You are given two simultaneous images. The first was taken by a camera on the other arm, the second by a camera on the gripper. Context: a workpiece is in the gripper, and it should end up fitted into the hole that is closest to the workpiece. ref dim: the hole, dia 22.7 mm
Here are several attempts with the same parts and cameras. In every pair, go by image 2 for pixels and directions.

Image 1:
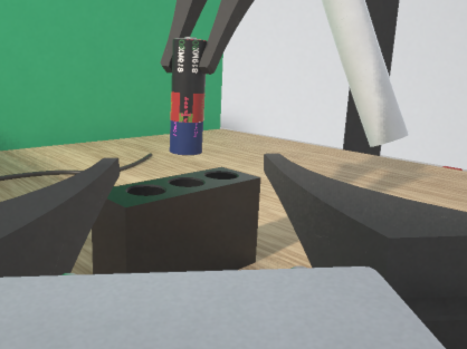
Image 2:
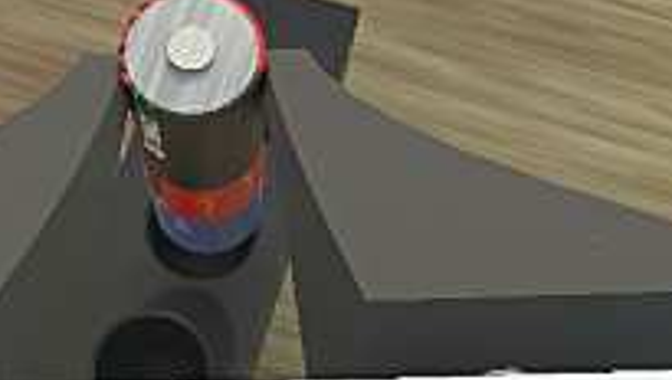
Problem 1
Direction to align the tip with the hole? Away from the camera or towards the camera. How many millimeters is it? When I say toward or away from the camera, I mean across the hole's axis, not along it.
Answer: 1 mm away
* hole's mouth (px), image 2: (201, 225)
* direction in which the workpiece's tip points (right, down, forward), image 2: [0.02, 0.40, 0.92]
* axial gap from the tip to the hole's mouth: 19 mm

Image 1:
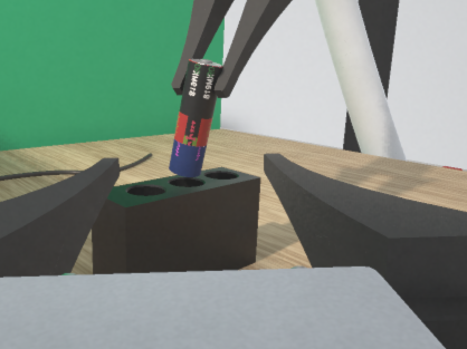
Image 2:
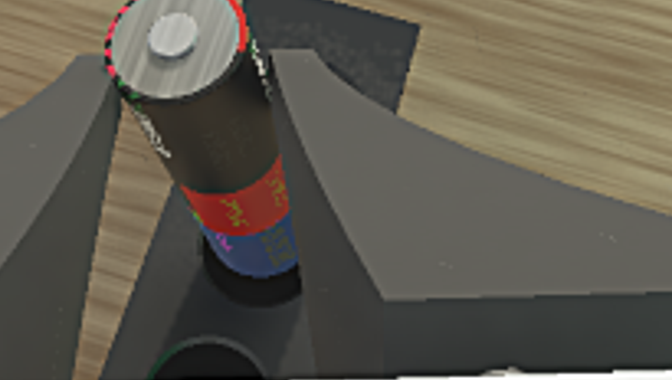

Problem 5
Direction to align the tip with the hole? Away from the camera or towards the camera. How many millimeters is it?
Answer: 2 mm towards
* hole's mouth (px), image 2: (259, 247)
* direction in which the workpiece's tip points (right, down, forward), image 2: [0.21, 0.48, 0.85]
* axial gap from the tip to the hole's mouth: 8 mm
